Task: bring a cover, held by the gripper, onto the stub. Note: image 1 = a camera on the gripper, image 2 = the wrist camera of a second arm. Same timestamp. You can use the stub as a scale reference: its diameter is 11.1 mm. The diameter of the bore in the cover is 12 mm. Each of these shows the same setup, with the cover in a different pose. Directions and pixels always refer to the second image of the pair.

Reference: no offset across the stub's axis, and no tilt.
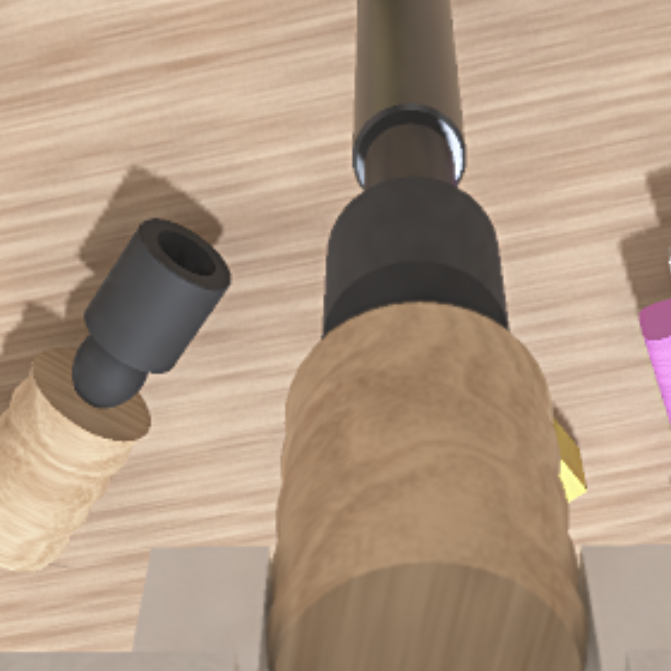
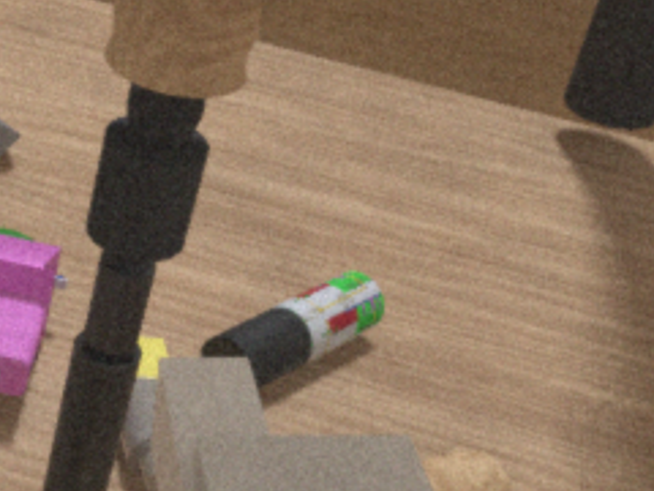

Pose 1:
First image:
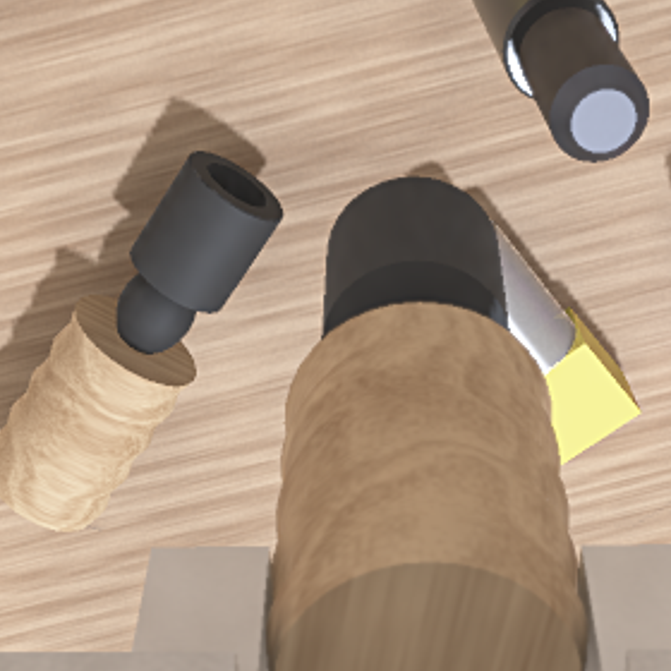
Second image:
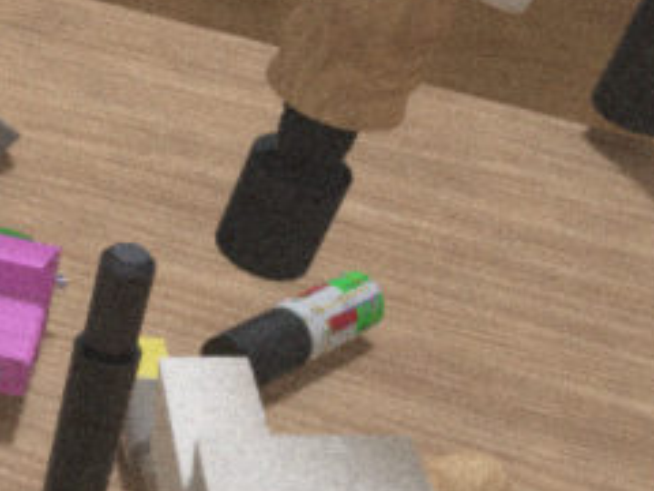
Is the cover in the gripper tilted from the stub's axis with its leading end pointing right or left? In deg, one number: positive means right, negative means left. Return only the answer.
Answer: -6
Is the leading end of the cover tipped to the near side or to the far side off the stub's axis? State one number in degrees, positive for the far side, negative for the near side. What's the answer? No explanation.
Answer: +2
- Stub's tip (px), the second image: (130, 252)
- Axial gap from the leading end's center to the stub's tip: 3.4 mm

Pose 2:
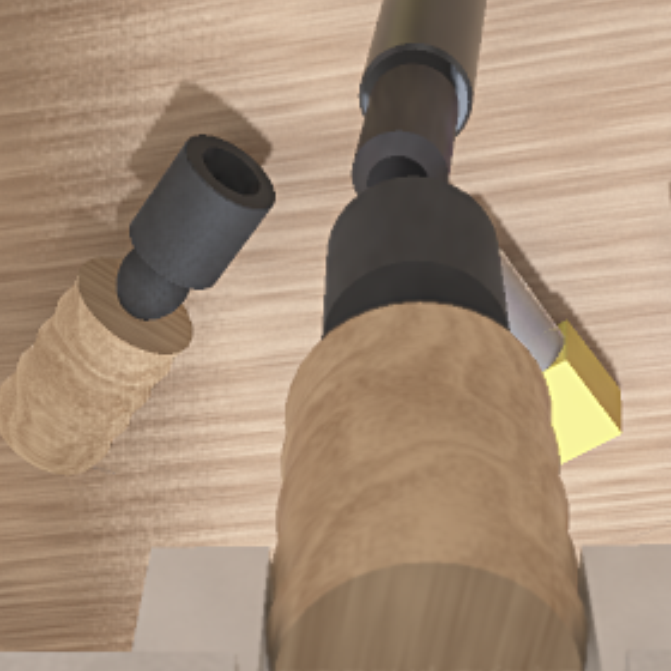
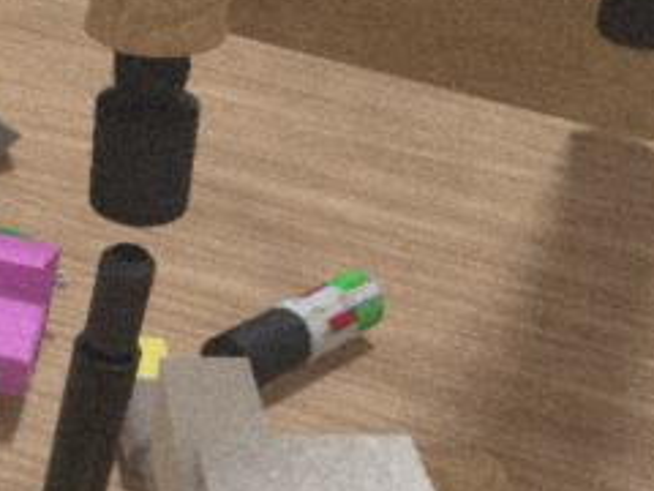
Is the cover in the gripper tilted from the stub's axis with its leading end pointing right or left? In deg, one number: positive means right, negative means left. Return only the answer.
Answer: +6
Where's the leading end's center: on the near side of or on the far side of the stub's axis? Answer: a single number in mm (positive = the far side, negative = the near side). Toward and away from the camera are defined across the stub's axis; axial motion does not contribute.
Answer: +4.9
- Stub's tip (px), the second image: (130, 252)
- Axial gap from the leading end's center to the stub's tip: 8.2 mm

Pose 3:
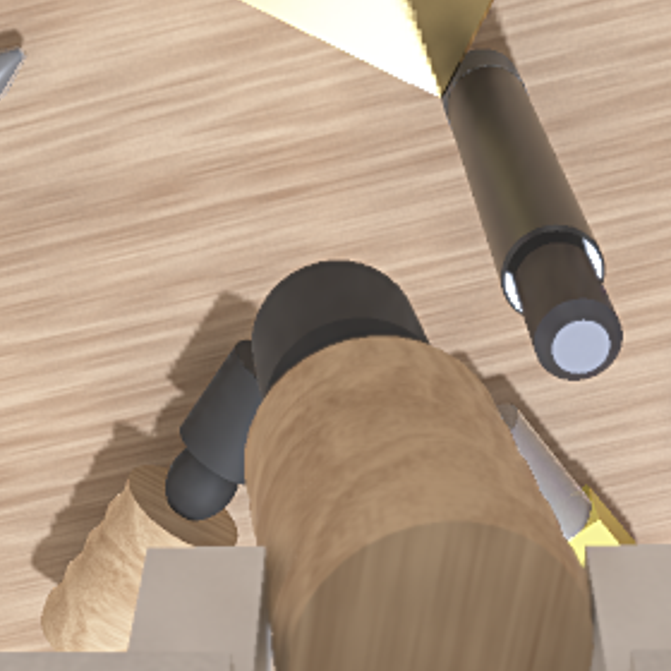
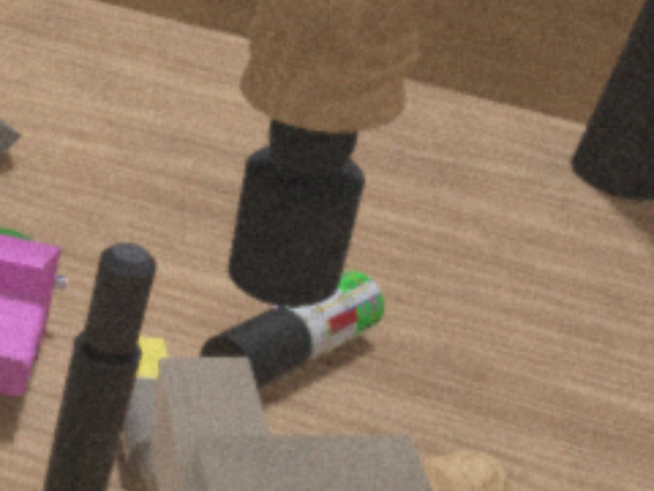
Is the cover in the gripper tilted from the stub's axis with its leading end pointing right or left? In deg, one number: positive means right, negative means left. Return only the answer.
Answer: +6
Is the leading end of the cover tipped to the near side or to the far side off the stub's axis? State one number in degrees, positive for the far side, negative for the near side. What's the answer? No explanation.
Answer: +4
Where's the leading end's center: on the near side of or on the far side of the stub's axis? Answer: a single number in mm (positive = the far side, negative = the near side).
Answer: -15.7
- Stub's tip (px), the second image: (130, 252)
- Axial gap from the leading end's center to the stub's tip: 13.0 mm
